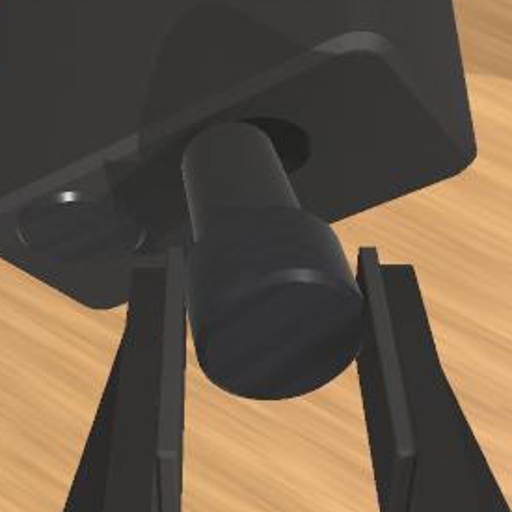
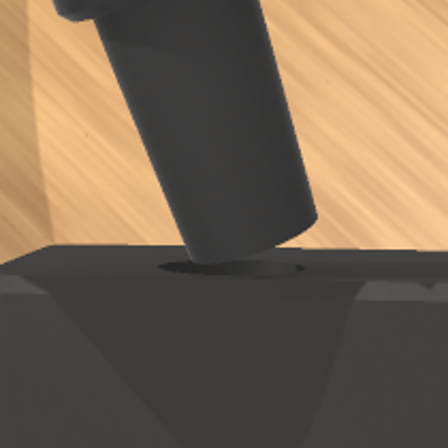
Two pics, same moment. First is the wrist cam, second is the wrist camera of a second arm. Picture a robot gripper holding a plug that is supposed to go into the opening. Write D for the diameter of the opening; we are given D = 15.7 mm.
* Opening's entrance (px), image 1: x=259, y=150
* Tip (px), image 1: x=228, y=162
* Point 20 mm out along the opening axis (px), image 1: x=265, y=267
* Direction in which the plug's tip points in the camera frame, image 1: [-0.18, -0.67, 0.72]
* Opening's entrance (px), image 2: x=232, y=267
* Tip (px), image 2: x=253, y=236
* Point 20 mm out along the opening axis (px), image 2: x=231, y=66
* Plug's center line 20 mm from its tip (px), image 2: x=186, y=36
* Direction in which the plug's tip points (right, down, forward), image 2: [0.30, 0.85, 0.44]
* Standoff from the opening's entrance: 4 mm
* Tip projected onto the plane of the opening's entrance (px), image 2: x=253, y=272
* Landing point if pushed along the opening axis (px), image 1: x=227, y=142
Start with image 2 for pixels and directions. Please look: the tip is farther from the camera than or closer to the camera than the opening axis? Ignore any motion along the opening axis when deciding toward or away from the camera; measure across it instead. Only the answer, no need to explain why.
Closer
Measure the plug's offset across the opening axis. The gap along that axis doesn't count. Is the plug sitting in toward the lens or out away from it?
in
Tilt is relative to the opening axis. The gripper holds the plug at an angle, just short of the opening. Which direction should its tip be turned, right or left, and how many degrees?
Left, 19 degrees
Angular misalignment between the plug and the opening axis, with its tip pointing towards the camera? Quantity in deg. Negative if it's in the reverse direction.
-10
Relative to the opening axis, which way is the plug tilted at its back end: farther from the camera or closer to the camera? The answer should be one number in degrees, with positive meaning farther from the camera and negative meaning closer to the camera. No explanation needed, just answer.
-10
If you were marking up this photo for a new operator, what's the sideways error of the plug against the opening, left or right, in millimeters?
Right, 2 mm
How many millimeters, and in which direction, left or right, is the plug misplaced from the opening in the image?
2 mm, right
